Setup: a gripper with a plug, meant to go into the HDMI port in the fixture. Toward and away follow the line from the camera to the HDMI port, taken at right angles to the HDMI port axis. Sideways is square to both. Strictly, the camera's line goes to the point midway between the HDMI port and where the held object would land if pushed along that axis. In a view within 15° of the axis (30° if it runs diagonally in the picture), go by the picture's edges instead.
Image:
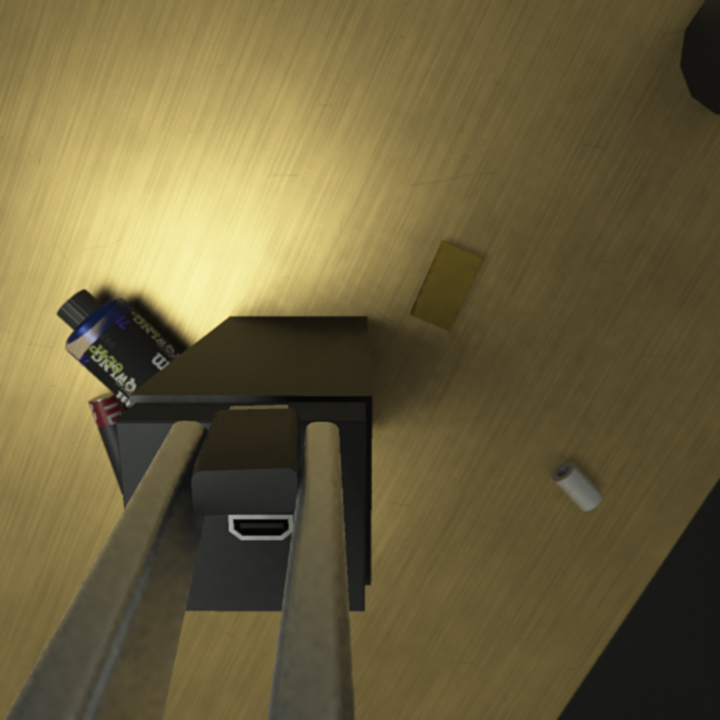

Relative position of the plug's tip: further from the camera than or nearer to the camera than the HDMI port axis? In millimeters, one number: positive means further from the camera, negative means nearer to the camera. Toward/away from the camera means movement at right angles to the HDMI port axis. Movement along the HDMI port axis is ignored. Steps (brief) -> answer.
Leading end at (259, 414), HDMI port at (261, 527)
Gap along the axis ≈ 0.8 mm
Pushed straight in, it lands at (260, 412)
Its miss has a component of 107.3 px nearer to the camera
Scale that way ≈ 3.64 px/mm
Offset = 107.3 / 3.64 = 29.5 mm
Answer: -29.5
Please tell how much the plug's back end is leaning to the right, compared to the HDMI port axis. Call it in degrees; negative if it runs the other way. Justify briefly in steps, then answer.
Leading end at (259, 414)
30 mm back along its center line: (250, 463)
If it were straight, that would be at (235, 463)
The difference has a component of 14.4 px to the right
At about 5.09 px/mm, that's 14.4 / 5.09 = 2.8 mm
Its back end leans asin(2.8 / 30) = 5° that way, so its leading end points to the left
Answer: 5
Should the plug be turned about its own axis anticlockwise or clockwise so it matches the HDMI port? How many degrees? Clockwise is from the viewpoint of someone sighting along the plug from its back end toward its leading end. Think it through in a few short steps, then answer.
Across its leading end, its midline runs from (230, 414) to (288, 413)
Matched to the HDMI port, that would run from (230, 414) to (288, 413)
So it's rolled about 0°
Answer: 0°
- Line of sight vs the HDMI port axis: 31°
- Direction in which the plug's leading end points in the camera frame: [-0.10, -0.24, 0.97]
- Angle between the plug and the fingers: 24°
